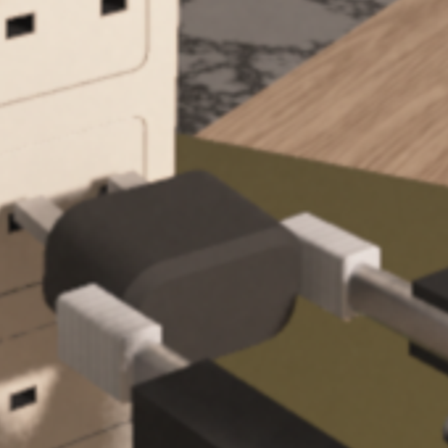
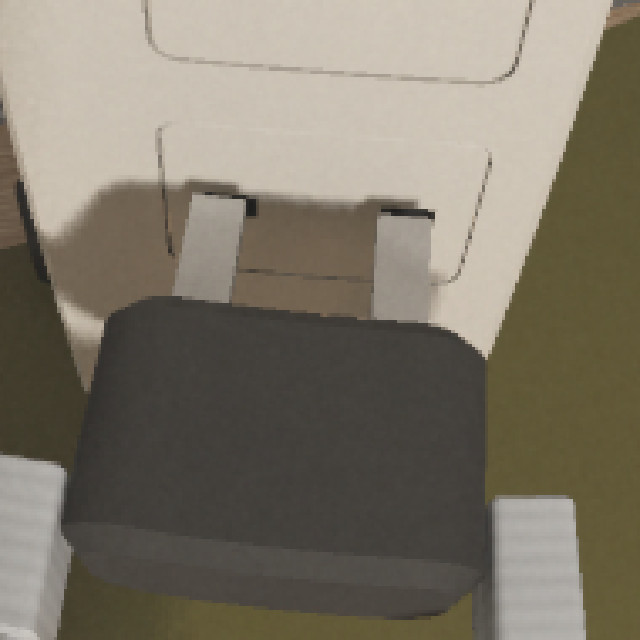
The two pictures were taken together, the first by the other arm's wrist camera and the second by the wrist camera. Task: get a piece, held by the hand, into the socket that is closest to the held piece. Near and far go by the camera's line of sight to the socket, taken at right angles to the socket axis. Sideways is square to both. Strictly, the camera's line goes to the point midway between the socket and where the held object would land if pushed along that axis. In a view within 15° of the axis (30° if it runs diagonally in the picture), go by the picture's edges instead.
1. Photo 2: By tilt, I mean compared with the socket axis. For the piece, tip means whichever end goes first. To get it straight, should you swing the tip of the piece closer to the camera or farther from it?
farther
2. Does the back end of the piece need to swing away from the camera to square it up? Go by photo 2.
No
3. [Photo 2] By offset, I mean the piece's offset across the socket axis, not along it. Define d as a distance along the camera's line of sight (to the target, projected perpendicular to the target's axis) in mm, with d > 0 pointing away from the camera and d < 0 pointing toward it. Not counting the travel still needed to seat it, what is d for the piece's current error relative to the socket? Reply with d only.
-4.6
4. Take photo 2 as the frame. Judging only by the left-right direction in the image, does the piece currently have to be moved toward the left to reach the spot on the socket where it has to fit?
No
